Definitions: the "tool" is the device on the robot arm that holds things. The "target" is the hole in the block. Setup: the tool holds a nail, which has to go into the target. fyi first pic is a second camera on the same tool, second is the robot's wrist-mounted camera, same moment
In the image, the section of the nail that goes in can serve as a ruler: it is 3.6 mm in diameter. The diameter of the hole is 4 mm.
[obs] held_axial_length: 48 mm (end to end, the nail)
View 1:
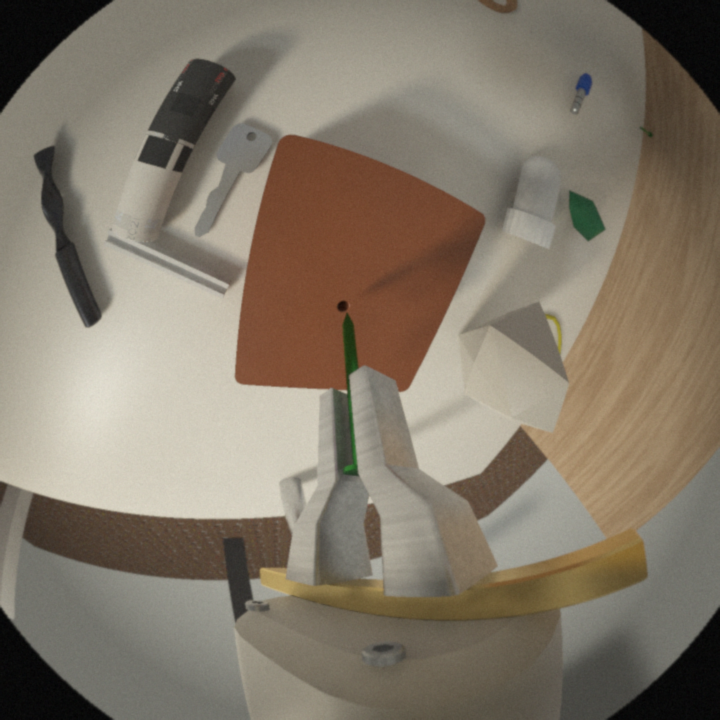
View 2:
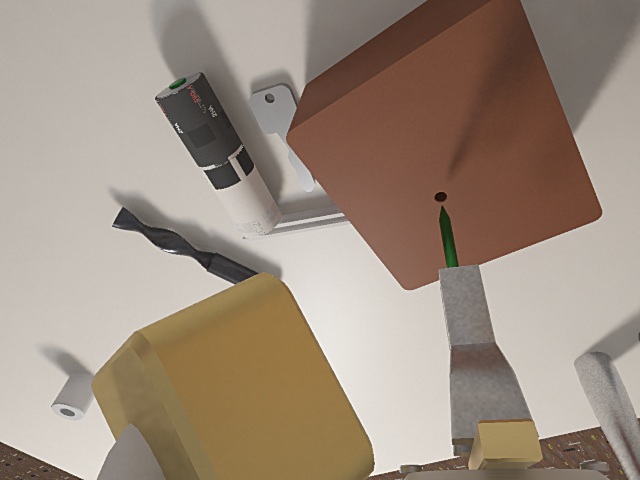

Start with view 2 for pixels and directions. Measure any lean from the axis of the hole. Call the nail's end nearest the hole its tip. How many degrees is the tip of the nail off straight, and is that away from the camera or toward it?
20°, toward the camera
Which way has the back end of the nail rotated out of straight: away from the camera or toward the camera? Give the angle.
Away from the camera, 20°
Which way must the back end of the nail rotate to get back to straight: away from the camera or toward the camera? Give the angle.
Toward the camera, 20°
